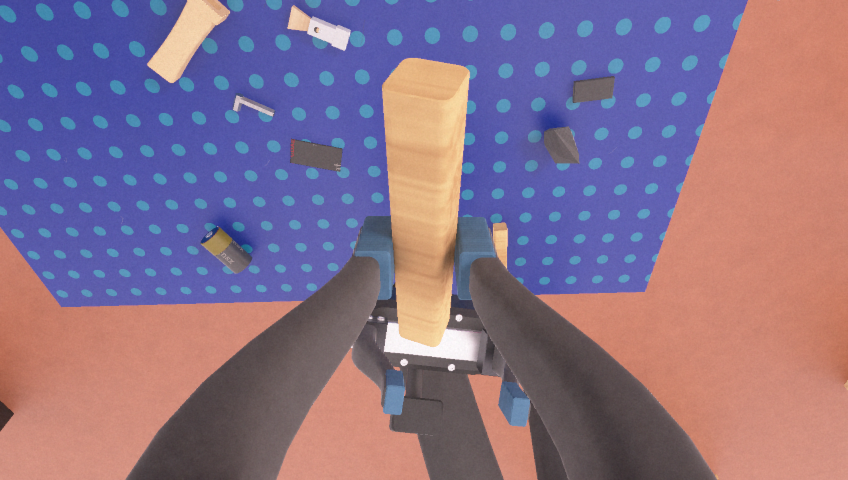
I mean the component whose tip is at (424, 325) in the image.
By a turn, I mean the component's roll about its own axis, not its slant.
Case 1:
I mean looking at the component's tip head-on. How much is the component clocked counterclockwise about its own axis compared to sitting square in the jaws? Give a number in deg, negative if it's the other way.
19
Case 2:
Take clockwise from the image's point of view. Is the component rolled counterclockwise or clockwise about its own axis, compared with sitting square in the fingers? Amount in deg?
Clockwise, 19°
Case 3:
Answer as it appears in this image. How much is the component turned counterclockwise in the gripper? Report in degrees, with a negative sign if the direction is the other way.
-19
